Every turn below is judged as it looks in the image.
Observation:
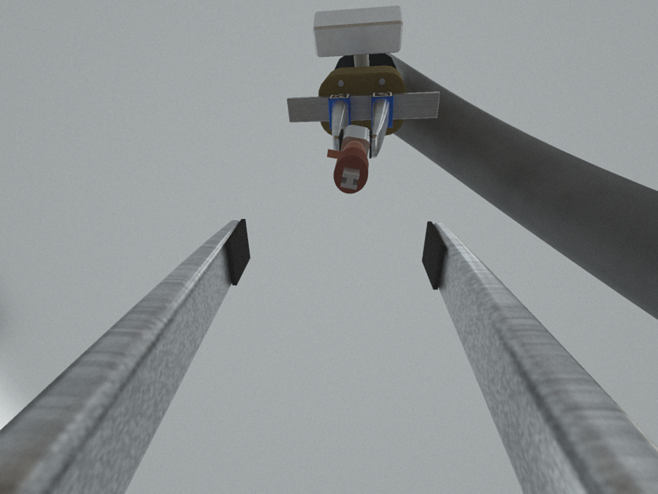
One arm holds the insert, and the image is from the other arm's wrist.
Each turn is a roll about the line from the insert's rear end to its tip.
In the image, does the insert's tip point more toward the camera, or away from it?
toward

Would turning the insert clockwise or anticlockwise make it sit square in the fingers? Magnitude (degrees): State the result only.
11.9° anticlockwise
